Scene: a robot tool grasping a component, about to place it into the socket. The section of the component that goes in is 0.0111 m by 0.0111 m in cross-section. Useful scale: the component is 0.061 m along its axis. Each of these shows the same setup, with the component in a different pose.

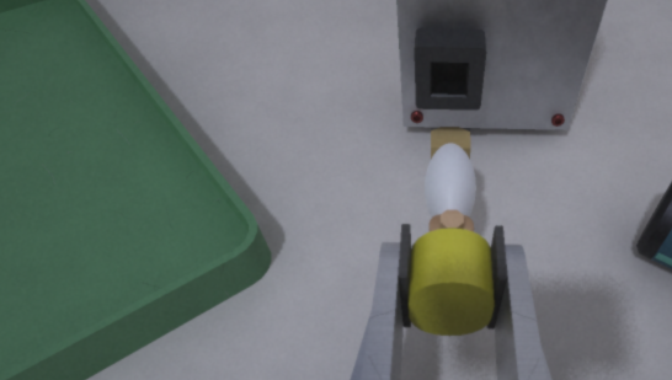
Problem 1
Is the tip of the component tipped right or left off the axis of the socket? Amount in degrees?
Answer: 0 deg
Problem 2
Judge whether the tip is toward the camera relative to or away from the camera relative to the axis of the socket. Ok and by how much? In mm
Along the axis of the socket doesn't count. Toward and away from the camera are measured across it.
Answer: 0.0 mm
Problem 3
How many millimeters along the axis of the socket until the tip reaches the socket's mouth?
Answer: 26.6 mm

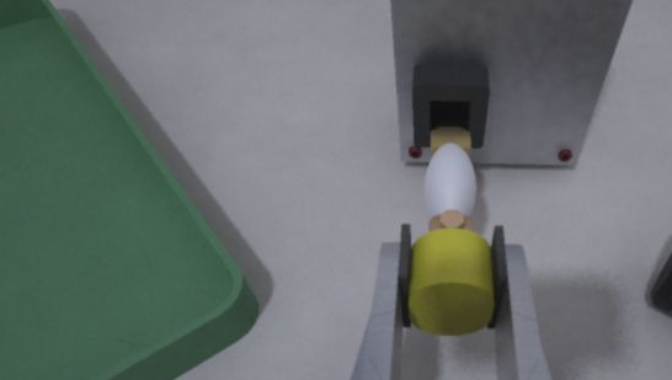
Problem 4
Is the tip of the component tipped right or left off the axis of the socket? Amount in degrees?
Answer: 0 deg
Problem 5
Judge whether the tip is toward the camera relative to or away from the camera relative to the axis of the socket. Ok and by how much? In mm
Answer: 0.0 mm
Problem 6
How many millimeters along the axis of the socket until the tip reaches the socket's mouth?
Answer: 7.0 mm

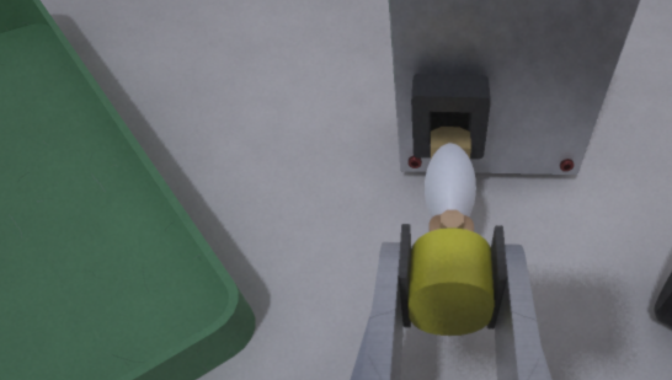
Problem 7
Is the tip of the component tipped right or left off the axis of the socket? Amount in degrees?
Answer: 0 deg
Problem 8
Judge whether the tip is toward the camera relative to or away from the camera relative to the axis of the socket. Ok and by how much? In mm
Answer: 0.0 mm
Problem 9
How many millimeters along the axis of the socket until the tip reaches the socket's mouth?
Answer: 2.1 mm

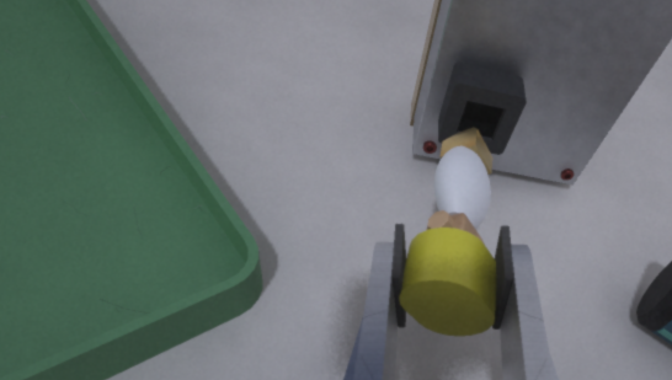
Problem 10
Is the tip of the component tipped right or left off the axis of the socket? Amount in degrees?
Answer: right, 6 deg
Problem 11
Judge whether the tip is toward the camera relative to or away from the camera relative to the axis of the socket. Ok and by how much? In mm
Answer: toward, 2.1 mm
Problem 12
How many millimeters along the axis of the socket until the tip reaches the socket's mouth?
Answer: 9.2 mm

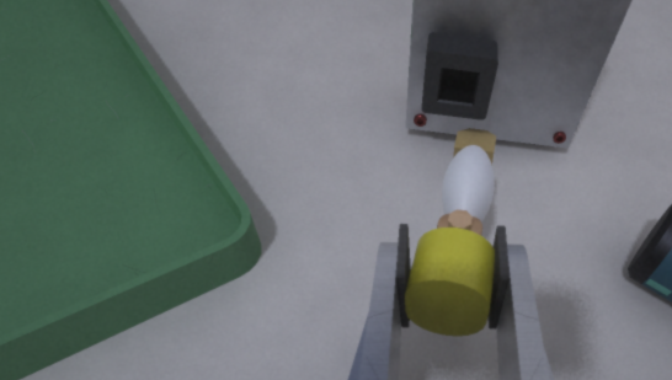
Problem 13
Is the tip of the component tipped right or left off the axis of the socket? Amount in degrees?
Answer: right, 7 deg
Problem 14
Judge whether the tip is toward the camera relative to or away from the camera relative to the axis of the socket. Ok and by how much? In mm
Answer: toward, 0.1 mm
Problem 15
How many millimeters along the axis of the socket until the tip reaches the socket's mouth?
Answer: 24.0 mm

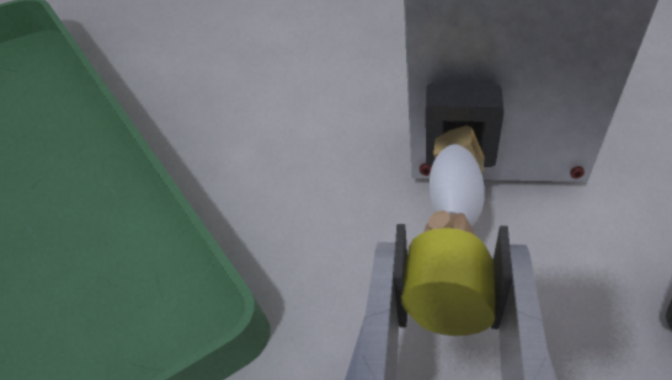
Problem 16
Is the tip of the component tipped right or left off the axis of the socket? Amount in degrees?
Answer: right, 4 deg
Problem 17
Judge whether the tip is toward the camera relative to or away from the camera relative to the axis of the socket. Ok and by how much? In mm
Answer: toward, 2.0 mm
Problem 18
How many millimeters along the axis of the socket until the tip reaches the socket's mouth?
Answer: 0.8 mm

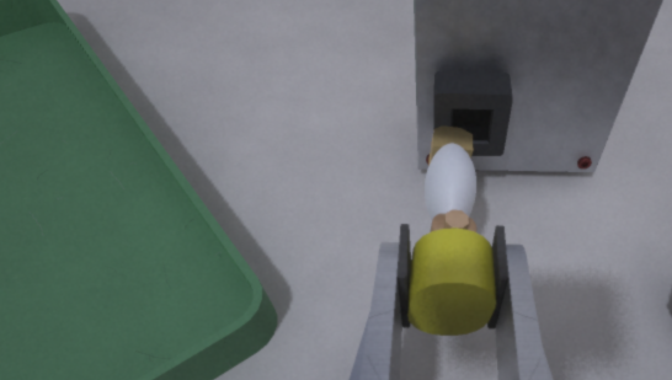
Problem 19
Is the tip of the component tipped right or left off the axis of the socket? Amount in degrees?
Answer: 0 deg
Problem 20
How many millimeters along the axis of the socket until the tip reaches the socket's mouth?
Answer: 3.3 mm

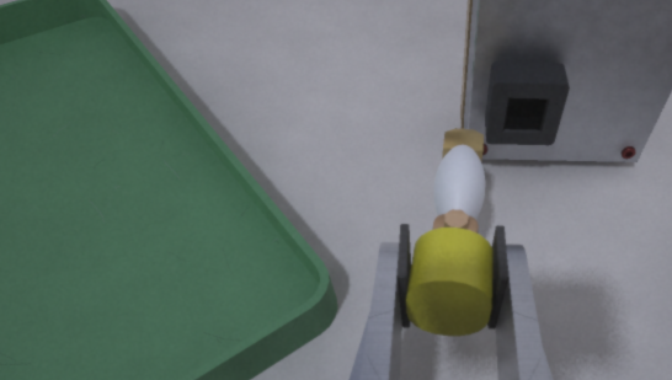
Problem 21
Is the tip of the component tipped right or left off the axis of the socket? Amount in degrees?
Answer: right, 4 deg
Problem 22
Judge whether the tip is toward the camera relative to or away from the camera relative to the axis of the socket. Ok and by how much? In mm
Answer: toward, 3.4 mm
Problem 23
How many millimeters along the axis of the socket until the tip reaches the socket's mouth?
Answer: 9.7 mm
